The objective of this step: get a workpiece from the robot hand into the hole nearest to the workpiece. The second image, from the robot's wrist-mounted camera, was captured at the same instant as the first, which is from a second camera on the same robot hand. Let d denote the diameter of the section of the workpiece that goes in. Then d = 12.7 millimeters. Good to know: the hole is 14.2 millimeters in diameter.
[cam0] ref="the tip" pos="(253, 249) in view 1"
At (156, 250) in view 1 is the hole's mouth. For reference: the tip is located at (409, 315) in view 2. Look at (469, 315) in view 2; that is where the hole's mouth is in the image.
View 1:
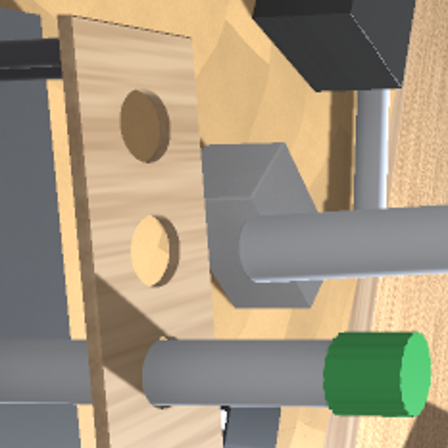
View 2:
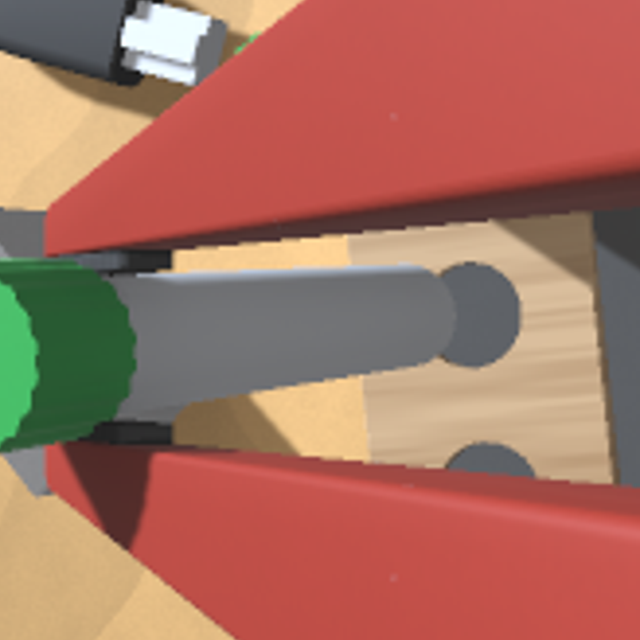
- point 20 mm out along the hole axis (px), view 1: (253, 249)
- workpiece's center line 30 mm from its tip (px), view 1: (404, 241)
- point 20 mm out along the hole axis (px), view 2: (412, 315)
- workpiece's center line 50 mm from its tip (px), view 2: (212, 334)
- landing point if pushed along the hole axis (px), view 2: (465, 315)
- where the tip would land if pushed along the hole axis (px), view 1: (158, 250)

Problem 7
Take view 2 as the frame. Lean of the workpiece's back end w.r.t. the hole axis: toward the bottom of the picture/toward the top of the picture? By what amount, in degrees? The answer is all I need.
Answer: down, 2 degrees

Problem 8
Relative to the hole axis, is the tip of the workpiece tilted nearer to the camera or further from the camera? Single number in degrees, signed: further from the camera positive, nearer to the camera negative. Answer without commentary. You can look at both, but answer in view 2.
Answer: -1

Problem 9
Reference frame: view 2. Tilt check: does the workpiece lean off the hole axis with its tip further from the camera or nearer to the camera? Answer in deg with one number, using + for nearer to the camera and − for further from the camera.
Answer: +1

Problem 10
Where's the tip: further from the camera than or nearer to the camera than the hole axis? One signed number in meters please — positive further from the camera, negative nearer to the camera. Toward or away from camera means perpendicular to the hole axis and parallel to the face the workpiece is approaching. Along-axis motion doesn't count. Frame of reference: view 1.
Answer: +0.0005
